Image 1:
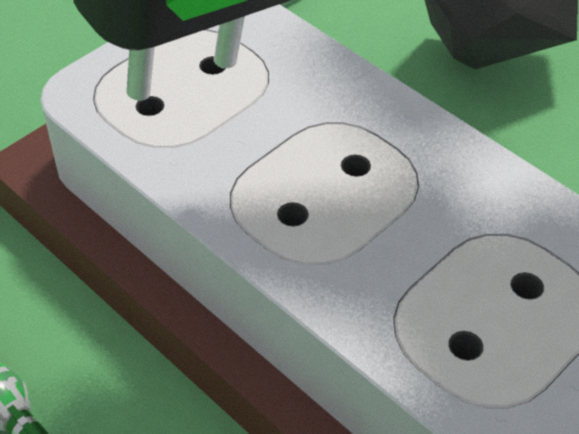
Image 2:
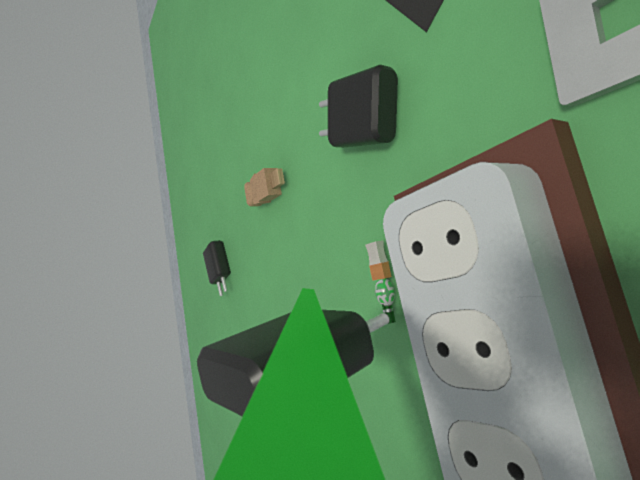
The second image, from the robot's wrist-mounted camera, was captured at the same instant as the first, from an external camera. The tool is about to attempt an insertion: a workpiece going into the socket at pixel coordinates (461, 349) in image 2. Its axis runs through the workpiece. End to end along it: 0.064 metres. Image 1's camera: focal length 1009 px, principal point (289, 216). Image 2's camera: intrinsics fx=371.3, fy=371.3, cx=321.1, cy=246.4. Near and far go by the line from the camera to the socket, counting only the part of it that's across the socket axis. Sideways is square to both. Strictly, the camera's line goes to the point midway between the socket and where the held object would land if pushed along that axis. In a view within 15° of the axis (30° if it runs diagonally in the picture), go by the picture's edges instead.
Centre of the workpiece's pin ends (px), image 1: (182, 77)
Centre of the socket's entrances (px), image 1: (325, 189)
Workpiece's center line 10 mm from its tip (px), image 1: (187, 36)
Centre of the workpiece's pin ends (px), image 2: (366, 317)
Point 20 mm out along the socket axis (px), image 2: (429, 363)
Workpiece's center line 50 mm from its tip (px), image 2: (263, 367)
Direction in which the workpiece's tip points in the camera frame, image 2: [0.73, -0.19, 0.66]
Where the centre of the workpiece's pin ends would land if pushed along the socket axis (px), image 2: (415, 303)
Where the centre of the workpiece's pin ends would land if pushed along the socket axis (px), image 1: (192, 183)
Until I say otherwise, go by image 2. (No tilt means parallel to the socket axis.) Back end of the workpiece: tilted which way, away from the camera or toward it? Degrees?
Toward the camera, 5°
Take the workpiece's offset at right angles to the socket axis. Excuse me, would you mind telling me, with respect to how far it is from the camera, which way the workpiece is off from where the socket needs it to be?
Too far from the camera
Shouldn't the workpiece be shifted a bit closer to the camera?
Yes
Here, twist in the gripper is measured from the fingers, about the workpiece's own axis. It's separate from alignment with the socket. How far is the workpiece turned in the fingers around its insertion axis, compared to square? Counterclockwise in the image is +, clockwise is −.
28°
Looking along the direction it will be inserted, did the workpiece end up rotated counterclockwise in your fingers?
Yes
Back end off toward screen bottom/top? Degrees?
Toward screen bottom, 8°
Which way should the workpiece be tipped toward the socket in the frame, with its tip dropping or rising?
dropping
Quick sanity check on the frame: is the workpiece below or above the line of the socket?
Above
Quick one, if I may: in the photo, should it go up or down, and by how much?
Down, 24 mm
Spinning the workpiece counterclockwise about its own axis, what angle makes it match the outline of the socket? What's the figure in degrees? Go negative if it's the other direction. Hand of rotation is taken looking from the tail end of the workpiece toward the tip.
9
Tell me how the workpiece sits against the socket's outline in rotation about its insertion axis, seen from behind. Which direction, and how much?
Clockwise, 9 degrees
